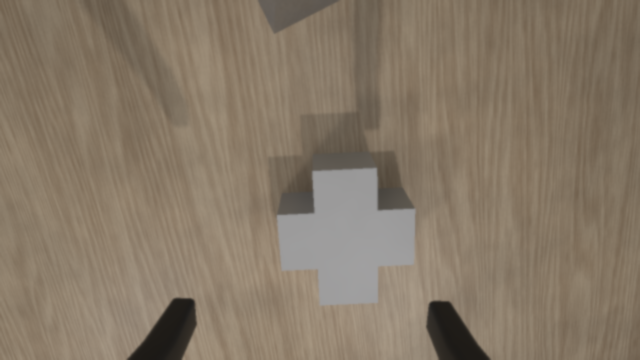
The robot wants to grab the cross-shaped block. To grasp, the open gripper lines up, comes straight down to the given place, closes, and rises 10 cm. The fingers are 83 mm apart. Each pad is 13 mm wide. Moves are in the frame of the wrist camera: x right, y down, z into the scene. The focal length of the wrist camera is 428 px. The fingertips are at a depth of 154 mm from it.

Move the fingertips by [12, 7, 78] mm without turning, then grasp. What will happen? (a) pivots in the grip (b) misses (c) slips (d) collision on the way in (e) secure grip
e

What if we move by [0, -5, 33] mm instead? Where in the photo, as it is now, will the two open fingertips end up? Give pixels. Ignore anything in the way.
[217, 278] and [408, 281]
